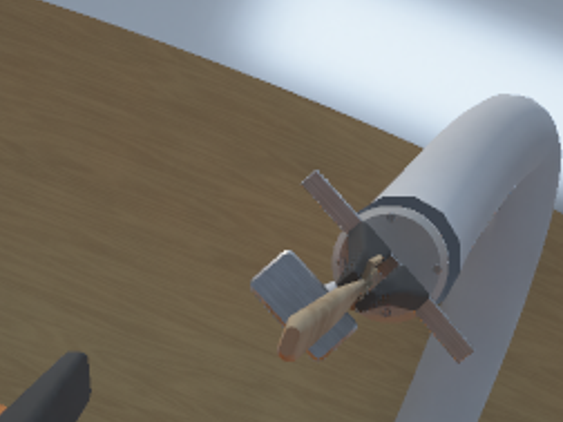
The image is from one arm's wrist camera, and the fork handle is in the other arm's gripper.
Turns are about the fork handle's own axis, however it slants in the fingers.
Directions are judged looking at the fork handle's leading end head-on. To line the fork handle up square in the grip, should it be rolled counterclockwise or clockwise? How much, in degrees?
27° clockwise
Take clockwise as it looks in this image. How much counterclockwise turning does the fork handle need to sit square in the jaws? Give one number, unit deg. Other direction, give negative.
-27
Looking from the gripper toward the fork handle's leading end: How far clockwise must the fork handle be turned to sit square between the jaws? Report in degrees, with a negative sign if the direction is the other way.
-27
